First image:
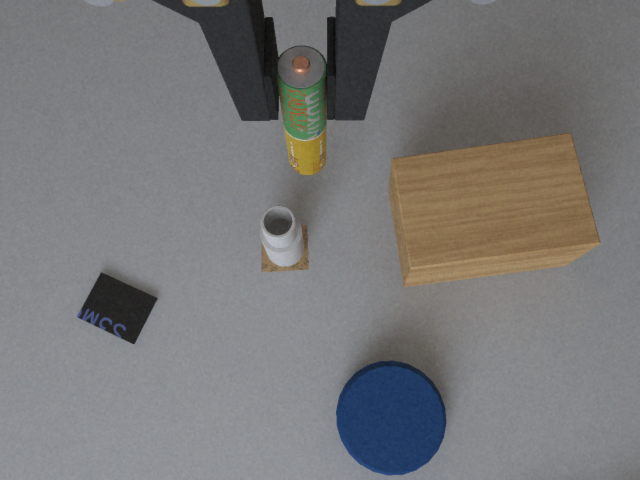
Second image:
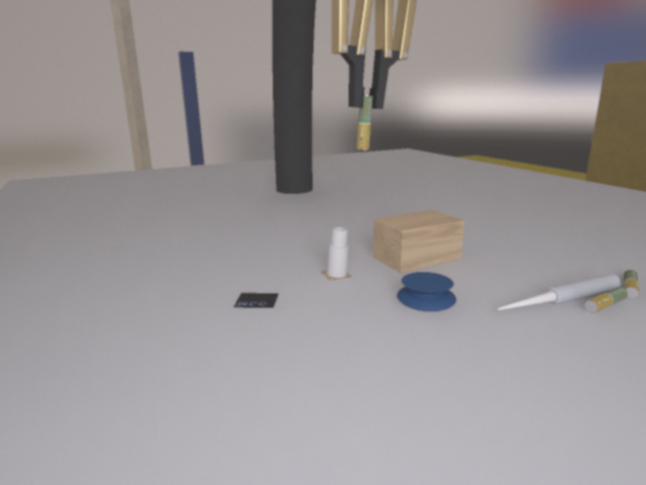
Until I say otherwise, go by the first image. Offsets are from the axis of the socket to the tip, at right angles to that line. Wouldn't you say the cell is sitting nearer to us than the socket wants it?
Yes
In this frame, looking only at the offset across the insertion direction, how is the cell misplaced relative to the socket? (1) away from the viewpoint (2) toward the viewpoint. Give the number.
2
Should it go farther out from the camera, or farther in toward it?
Farther out from the camera, 7 mm.
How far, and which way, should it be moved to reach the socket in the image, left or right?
13 mm left
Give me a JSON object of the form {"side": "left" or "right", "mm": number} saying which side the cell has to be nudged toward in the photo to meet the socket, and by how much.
{"side": "left", "mm": 13}
